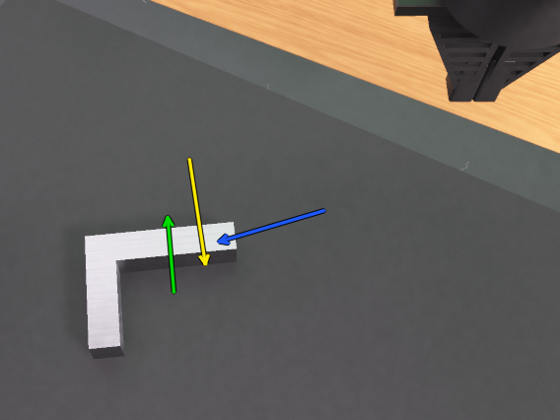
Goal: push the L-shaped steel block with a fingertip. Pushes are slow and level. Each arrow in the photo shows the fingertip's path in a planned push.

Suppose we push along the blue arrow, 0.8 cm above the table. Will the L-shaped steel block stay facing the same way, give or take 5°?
Yes.
